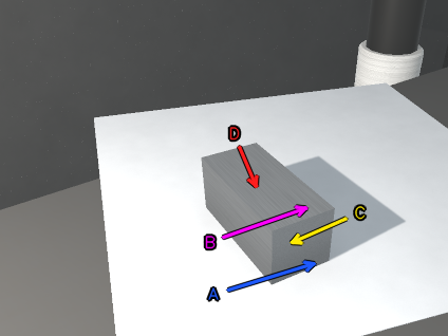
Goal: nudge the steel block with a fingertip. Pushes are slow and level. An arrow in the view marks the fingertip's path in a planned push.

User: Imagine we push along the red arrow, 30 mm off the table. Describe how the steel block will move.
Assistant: It slides along with almost no turn.

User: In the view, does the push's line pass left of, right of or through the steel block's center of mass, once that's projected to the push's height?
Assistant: Through it

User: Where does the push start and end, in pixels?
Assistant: From (239, 147) to (256, 185)
